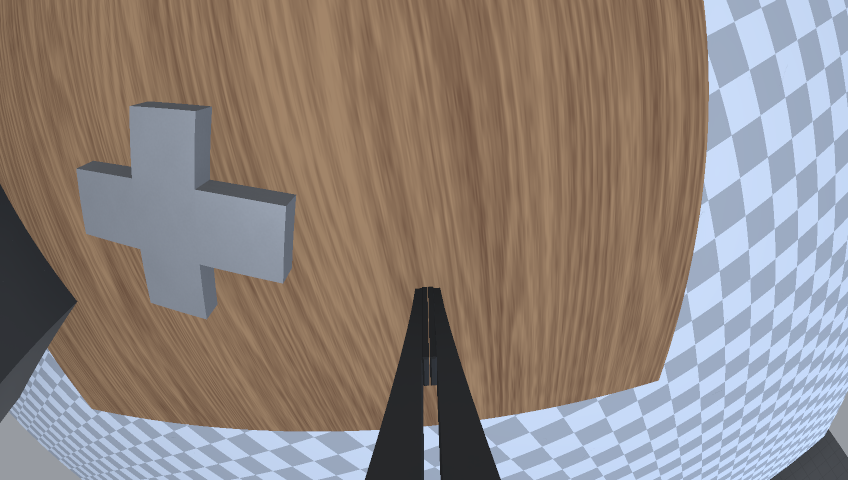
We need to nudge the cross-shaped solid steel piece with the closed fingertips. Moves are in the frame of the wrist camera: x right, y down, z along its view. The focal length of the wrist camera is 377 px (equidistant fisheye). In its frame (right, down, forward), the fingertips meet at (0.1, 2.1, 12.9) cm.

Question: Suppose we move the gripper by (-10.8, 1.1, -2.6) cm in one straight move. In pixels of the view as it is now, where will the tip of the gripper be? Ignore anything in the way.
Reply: (127, 328)

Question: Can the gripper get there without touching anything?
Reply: Yes.
